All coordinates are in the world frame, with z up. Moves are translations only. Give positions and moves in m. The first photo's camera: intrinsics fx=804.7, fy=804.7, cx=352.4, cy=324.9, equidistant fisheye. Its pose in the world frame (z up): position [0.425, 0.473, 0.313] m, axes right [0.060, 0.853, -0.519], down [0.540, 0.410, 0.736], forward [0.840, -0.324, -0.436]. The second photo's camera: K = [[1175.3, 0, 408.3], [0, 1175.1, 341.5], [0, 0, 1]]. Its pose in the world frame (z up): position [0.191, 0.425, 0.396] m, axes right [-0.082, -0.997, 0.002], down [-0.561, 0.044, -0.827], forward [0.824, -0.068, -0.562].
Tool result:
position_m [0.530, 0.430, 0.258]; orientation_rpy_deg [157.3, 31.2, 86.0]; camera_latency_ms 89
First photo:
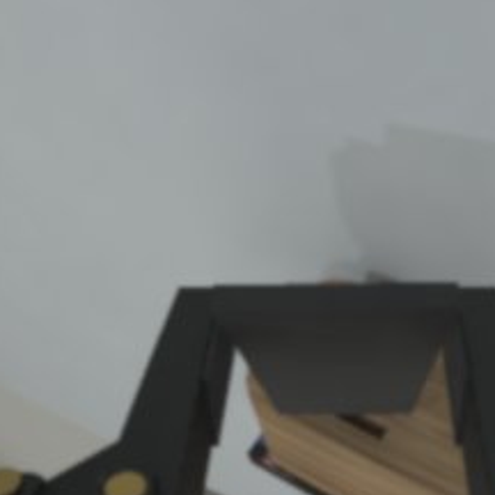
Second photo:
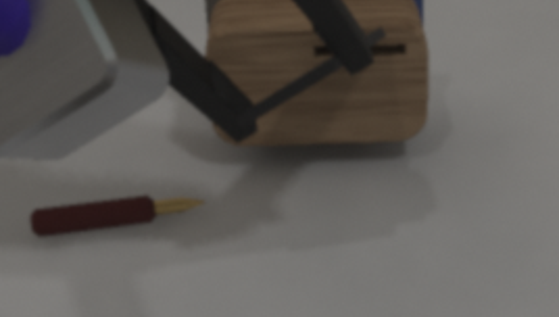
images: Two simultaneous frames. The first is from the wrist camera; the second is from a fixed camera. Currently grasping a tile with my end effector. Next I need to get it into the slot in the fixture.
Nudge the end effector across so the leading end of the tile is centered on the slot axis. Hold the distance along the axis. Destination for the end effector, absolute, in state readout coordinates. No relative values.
[0.530, 0.424, 0.258]
